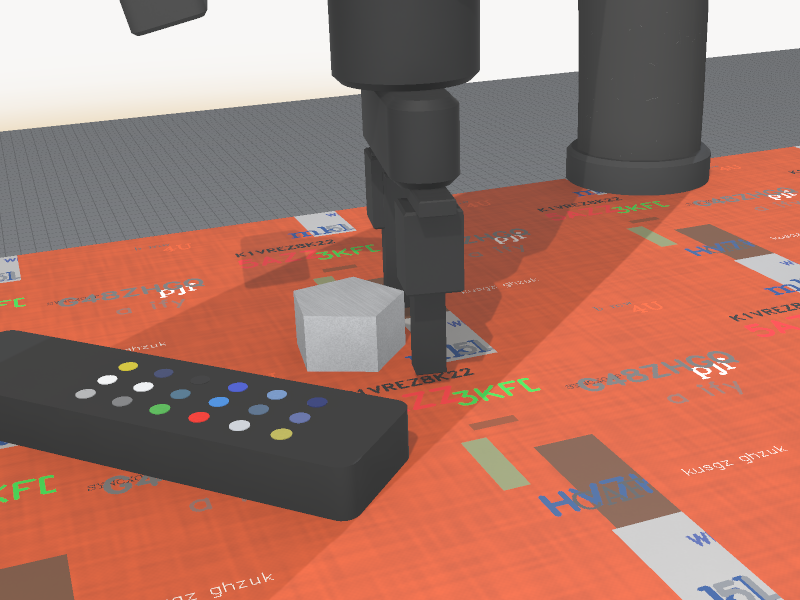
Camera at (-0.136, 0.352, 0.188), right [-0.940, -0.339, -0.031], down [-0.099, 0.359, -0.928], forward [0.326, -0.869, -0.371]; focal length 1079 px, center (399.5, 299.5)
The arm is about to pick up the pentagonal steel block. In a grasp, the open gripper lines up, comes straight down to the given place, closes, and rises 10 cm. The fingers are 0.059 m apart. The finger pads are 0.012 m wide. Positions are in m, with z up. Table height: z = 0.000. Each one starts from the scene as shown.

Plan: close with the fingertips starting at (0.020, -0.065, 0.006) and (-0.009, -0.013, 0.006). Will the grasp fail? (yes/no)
yes

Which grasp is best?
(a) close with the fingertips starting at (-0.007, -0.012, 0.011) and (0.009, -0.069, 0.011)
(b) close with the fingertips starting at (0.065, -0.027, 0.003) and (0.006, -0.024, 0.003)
(b)

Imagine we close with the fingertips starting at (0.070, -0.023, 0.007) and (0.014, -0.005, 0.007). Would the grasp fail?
Yes.

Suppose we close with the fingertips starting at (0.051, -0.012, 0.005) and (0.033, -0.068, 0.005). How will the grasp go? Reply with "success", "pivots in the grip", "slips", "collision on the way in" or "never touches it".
success

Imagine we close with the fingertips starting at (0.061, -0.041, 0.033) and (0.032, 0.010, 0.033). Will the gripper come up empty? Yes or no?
Yes

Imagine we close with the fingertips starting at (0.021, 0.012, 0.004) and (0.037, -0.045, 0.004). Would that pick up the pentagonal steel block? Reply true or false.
false

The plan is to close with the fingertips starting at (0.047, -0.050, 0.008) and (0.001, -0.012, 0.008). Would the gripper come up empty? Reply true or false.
false
